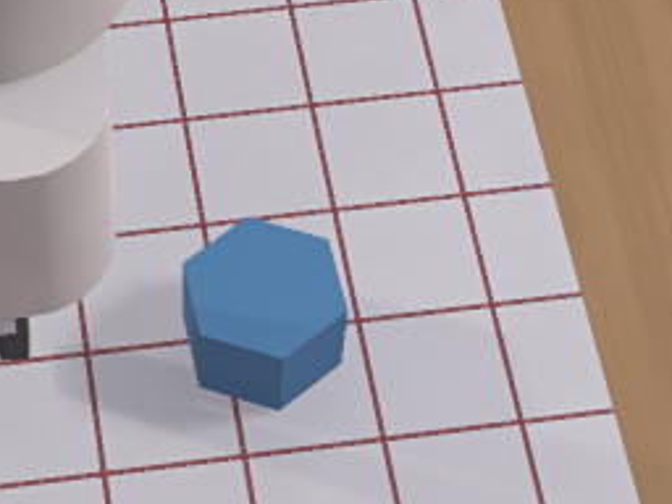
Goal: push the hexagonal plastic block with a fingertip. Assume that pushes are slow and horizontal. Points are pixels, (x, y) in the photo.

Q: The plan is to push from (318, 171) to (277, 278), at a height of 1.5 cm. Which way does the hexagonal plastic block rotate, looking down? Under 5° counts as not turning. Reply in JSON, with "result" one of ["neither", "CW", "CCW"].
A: {"result": "neither"}
